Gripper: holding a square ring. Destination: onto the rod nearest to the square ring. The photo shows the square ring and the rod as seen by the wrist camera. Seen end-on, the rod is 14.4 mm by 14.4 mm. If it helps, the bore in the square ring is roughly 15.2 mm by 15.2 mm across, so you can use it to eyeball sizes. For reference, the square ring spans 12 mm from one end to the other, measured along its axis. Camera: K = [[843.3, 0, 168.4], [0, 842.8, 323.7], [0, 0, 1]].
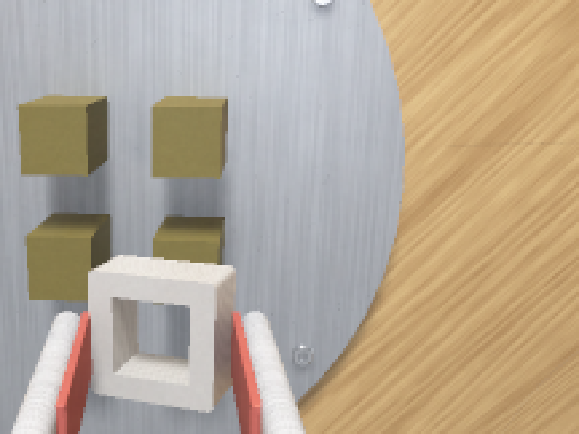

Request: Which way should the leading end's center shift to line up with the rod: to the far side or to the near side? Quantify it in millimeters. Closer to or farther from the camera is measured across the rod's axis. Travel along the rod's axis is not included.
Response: near side, 3.5 mm
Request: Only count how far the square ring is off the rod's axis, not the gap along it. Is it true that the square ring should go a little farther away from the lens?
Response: No
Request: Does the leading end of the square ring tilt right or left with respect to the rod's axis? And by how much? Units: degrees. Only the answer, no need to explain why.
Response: right, 13.8°
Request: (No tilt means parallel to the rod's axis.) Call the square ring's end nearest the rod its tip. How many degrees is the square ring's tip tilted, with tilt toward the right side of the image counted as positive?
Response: 13.8°
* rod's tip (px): (185,273)
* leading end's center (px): (174,320)
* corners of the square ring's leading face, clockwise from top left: (115,254), (236,266), (232,387), (118,370)
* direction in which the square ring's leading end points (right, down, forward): [0.36, -0.31, 0.88]
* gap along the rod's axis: 20.4 mm
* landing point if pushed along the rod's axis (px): (184,289)
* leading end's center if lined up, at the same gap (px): (175,303)
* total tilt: 14.3°
